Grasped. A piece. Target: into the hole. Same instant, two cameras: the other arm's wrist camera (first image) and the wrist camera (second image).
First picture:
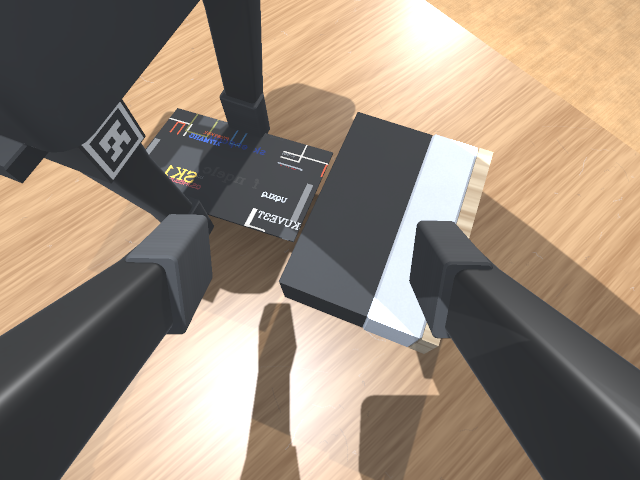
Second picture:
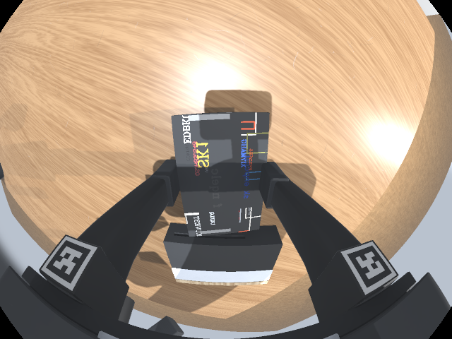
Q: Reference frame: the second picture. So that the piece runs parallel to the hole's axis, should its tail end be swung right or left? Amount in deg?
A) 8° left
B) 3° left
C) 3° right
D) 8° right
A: C
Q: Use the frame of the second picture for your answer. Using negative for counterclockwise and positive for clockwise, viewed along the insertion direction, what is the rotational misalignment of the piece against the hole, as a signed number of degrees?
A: -8°
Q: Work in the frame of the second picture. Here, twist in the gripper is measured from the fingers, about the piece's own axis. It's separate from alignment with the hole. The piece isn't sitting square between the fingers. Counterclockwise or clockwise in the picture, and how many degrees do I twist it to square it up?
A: Clockwise, 7°
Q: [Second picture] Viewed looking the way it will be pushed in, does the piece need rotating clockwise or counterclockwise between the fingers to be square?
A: clockwise
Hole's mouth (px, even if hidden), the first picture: (312, 218)
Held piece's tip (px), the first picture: (315, 194)
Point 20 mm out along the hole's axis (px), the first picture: (272, 204)
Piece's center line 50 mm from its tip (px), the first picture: (216, 164)
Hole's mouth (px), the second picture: (209, 236)
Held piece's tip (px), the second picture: (224, 233)
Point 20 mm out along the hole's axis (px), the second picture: (208, 217)
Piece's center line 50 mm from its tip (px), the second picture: (223, 173)
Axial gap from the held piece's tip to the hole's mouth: 3.8 mm
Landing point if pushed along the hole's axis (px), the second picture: (224, 237)
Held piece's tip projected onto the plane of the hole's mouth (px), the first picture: (322, 197)
